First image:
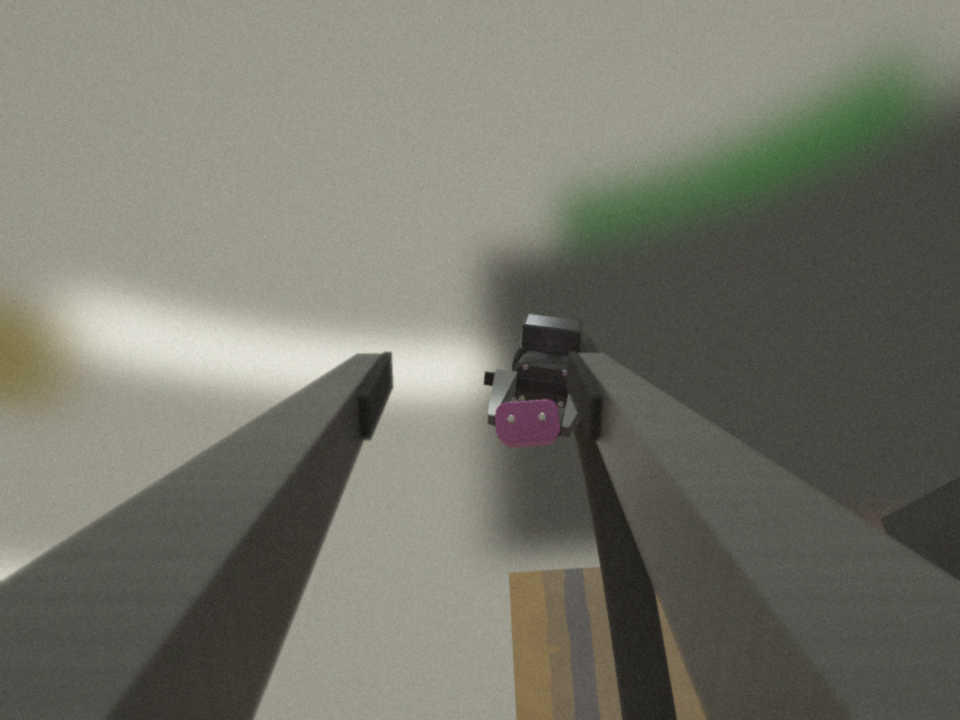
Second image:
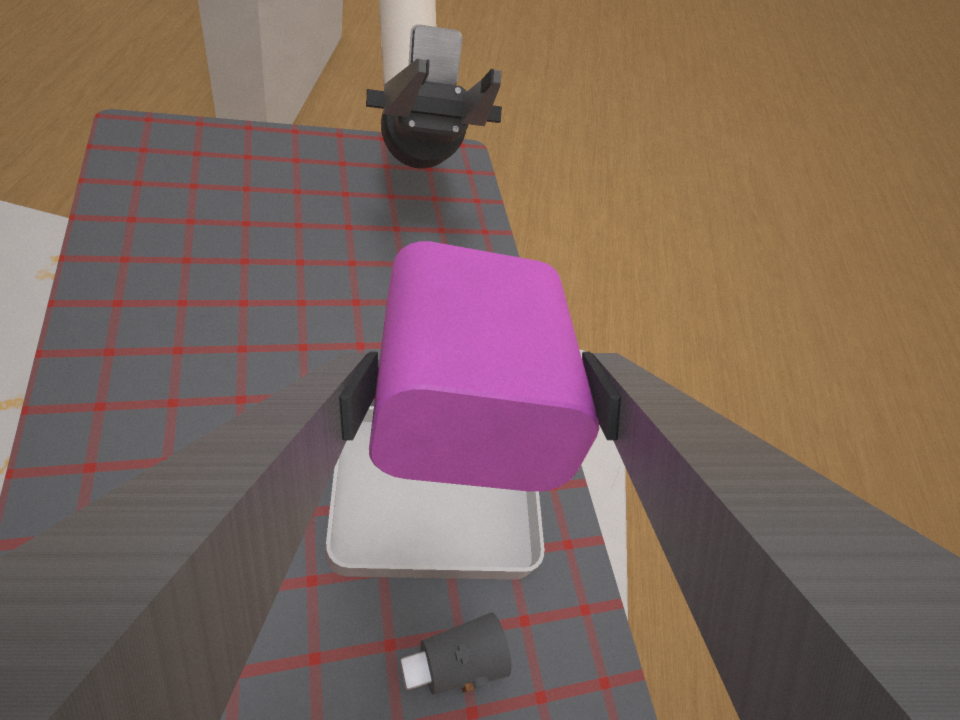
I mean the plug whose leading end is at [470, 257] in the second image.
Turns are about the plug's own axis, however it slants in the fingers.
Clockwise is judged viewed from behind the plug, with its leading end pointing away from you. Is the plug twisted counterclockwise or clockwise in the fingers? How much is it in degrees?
13° clockwise
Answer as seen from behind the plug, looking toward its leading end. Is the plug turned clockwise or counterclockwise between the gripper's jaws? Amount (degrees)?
13° clockwise
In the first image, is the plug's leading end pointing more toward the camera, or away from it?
Toward
